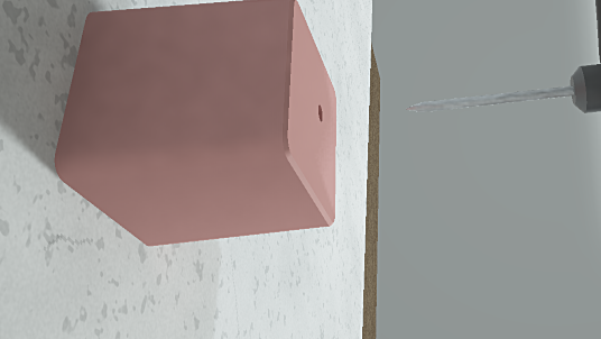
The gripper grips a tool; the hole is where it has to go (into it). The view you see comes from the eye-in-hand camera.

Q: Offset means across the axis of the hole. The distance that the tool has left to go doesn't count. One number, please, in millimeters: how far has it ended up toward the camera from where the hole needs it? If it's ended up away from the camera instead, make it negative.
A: -1.7 mm
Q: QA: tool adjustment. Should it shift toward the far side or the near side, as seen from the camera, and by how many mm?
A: Near side, 1.7 mm
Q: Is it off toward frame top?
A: No
